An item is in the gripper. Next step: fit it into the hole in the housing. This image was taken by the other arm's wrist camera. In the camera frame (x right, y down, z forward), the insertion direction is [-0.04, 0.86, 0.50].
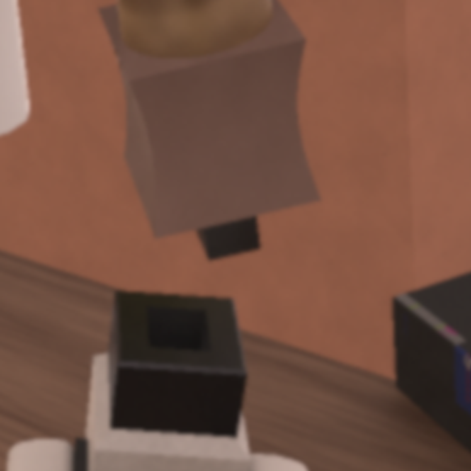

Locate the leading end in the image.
(226, 237)

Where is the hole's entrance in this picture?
(178, 328)

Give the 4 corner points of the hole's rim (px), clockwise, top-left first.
(146, 306), (206, 310), (211, 351), (149, 347)

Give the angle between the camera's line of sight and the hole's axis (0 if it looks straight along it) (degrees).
59

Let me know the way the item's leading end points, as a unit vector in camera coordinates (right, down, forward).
[0.21, 0.81, 0.54]

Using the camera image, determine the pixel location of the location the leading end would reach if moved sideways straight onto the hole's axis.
(189, 241)

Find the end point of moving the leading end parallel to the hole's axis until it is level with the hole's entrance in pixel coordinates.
(213, 324)

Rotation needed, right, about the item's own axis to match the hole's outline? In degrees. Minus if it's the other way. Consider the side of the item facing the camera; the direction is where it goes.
-9

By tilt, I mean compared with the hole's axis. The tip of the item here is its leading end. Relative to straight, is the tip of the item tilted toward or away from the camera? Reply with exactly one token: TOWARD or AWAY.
AWAY

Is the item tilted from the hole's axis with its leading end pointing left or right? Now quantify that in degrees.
13 degrees right

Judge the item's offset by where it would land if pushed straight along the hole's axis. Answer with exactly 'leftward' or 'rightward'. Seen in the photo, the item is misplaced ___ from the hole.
rightward

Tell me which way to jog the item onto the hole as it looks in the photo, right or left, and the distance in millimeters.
Left, 4 millimeters

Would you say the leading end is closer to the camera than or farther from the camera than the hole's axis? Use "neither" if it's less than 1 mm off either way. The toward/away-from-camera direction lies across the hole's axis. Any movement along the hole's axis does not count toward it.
farther

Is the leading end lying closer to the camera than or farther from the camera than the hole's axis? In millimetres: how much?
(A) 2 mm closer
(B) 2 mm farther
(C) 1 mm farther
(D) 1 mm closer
B

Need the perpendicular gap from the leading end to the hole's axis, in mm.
4
